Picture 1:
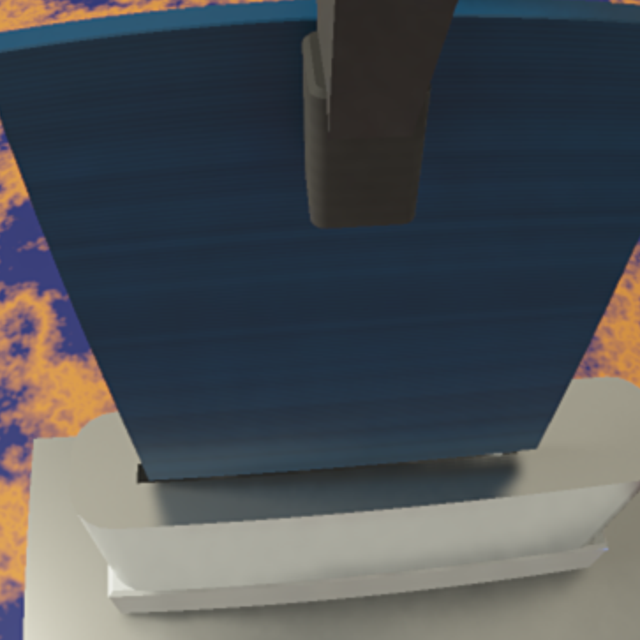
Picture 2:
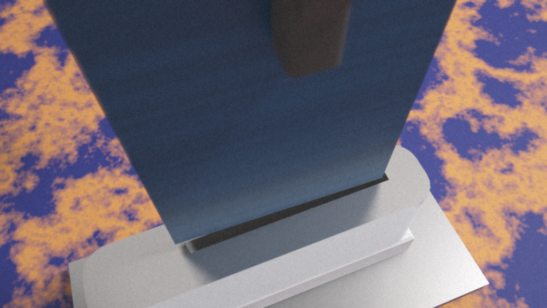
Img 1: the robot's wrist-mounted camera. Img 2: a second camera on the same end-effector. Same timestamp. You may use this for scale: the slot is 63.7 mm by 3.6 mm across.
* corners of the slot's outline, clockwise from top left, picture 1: [137, 463], [512, 434], [517, 453], [137, 483]
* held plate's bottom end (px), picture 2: [281, 205]
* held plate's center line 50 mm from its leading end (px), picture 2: [284, 91]
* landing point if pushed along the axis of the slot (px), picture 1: [344, 465]
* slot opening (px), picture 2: [289, 210]
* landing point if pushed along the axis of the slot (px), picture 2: [281, 209]
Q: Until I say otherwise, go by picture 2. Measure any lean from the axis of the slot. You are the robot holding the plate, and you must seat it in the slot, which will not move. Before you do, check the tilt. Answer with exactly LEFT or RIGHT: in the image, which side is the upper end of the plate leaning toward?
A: RIGHT
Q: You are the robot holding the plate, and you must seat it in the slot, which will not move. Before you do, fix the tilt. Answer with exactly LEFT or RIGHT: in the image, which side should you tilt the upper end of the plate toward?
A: LEFT
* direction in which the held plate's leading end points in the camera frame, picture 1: [0.00, 0.54, 0.84]
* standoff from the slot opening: 2.9 mm
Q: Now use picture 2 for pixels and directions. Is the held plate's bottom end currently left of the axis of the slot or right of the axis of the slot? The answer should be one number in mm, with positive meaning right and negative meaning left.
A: -2.3
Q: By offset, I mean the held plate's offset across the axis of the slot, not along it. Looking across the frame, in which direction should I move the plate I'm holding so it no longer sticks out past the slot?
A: To the right.
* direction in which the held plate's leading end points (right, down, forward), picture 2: [0.00, 0.54, 0.84]
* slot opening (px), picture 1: [330, 460]
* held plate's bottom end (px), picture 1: [345, 458]
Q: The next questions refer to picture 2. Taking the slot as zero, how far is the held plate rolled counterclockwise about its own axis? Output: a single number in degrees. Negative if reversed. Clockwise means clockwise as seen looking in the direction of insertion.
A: -1
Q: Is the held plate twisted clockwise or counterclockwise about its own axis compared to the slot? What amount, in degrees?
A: clockwise, 1 degree
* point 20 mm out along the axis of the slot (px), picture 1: [338, 398]
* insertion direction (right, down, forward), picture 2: [0.04, 0.53, 0.85]
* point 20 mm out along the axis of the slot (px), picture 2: [288, 178]
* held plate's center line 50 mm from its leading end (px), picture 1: [357, 251]
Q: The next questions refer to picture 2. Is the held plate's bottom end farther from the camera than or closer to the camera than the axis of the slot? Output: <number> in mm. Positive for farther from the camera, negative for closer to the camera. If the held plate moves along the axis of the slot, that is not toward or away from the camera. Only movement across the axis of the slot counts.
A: +0.5
